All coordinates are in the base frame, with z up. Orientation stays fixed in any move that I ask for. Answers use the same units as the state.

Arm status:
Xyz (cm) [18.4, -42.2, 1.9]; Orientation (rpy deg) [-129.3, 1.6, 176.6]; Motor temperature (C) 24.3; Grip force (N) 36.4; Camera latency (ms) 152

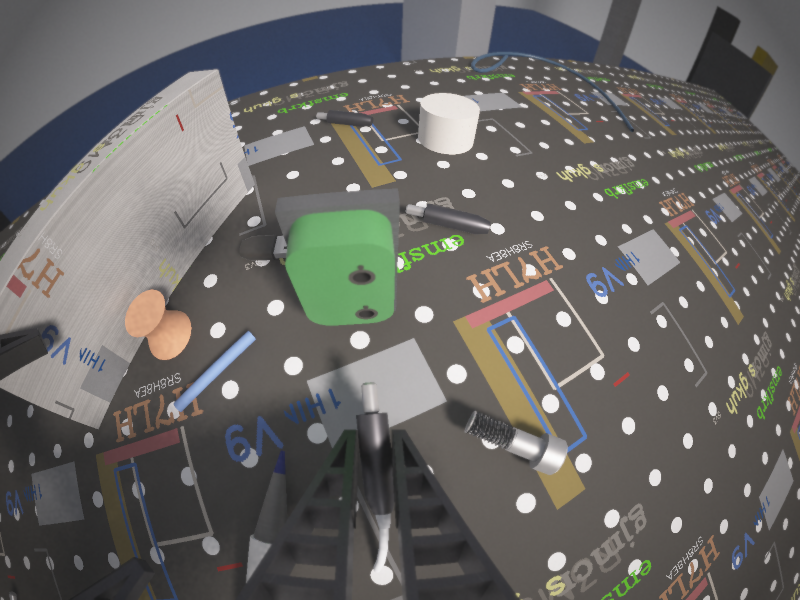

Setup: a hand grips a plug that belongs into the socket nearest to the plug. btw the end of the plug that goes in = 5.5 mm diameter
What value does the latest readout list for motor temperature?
24.3 C

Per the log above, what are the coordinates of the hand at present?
[18.4, -42.2, 1.9]

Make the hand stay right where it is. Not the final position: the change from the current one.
[0.0, 0.0, 0.0]
